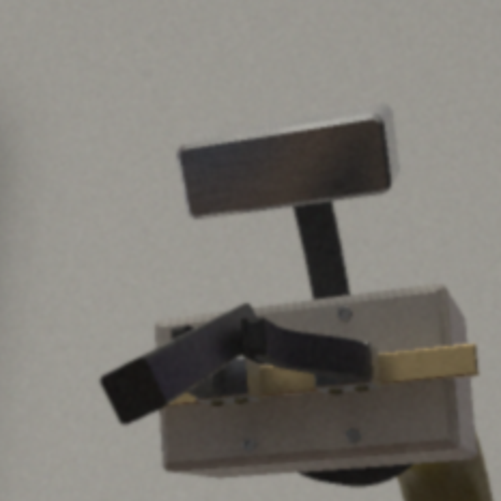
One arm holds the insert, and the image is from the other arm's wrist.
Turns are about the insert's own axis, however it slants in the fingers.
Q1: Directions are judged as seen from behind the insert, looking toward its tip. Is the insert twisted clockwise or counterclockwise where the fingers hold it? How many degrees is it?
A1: Clockwise, 18°

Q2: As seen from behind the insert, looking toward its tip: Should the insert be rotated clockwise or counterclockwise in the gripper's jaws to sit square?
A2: Counterclockwise

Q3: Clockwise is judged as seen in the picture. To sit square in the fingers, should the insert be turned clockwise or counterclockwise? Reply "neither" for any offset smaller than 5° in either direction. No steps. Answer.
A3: Clockwise

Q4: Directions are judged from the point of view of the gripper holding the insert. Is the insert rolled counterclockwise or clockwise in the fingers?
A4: Clockwise
